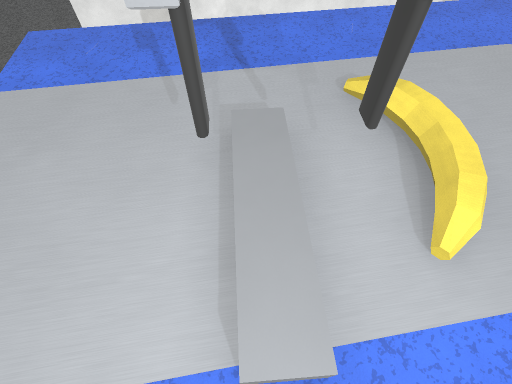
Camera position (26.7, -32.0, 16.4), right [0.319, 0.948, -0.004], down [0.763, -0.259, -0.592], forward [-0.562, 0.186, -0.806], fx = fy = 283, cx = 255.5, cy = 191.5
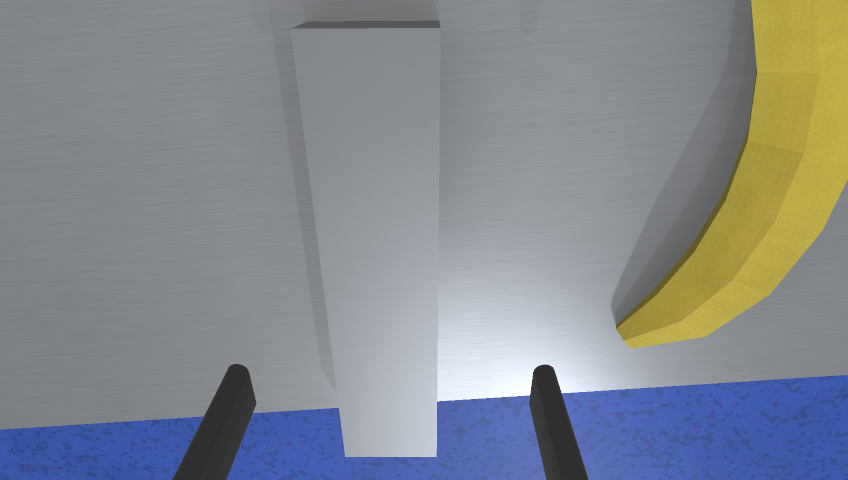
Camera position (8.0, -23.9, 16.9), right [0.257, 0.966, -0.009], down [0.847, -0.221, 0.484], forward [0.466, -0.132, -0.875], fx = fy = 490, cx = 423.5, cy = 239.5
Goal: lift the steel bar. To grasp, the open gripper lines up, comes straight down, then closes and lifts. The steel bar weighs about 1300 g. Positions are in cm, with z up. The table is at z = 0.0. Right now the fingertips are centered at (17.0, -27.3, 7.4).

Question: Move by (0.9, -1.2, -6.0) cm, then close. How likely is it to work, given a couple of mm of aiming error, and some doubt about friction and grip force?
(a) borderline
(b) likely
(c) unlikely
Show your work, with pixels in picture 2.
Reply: Open fingertips: (284, 289) and (475, 289)
Their height above the table: 1.4 cm
Way in: clear.
The fingers overlap it by 0.7 cm from their tips.
Width at the pads: 4.1 cm
Once gripped, the pads press on it head-on.
Weight: about 1300 g
Center of mass: (383, 278), 0.3 cm horizontally from the middle of where it's gripped
The pads can hold that.
Answer: b

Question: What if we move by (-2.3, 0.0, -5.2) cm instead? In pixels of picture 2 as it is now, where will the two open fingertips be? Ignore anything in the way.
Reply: (273, 219) and (491, 219)

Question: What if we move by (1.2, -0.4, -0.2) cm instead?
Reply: (260, 410) and (520, 411)
